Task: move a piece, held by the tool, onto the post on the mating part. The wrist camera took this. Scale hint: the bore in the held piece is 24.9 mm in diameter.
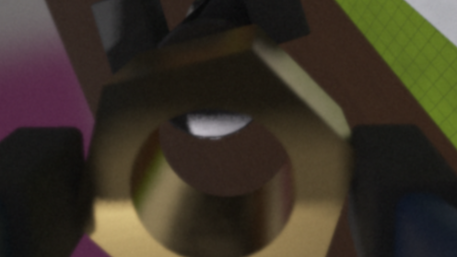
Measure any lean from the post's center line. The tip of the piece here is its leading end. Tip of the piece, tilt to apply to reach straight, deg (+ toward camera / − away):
-2°
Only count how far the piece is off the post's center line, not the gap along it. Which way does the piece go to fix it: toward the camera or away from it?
Toward the camera, 9.3 mm.
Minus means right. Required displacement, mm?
5.3 mm
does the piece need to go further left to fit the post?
yes
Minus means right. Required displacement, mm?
5.3 mm
